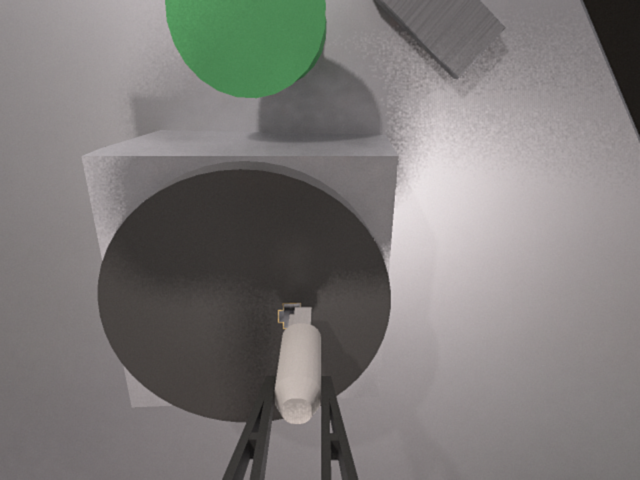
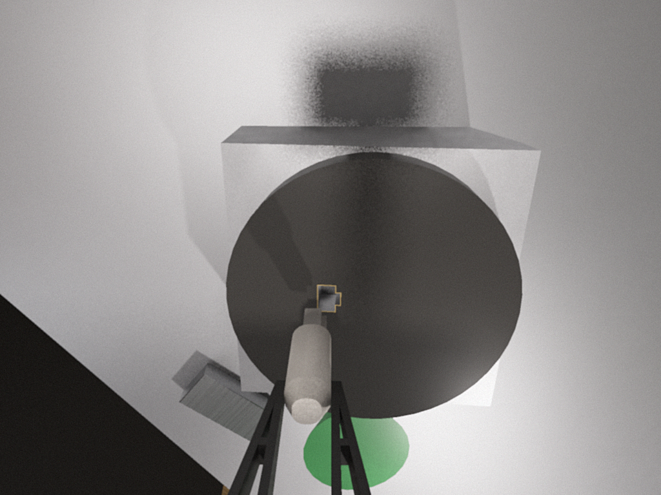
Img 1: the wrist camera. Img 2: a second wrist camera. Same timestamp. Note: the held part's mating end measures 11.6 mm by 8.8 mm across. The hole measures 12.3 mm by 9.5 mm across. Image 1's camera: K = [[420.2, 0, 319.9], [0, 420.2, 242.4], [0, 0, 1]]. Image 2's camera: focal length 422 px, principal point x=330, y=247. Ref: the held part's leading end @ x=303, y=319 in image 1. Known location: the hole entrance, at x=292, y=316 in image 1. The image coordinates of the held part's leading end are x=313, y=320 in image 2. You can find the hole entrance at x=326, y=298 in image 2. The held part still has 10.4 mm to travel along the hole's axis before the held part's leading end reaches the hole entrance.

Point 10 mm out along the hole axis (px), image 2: x=324, y=310
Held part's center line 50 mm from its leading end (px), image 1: x=296, y=409
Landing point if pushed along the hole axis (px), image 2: x=315, y=307
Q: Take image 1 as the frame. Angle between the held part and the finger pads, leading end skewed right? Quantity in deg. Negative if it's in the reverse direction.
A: 0
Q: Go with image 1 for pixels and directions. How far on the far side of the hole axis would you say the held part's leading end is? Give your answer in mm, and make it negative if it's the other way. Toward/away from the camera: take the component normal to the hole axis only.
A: -4.6
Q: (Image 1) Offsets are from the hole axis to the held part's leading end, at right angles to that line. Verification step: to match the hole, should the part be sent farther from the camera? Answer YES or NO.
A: YES
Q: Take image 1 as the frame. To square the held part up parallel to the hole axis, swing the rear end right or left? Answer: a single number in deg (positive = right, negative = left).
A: 4
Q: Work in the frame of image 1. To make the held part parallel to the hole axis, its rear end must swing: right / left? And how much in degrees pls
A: Right, 4°
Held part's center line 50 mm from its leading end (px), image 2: x=306, y=409
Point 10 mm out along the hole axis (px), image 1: x=292, y=328
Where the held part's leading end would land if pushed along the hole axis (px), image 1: x=302, y=306
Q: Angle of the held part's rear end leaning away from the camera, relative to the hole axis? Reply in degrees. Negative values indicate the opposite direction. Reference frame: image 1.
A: 0
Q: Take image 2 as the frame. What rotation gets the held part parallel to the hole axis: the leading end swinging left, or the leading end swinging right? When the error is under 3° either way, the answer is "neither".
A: Right
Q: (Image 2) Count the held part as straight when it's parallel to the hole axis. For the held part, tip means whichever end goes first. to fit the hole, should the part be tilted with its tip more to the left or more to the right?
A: right
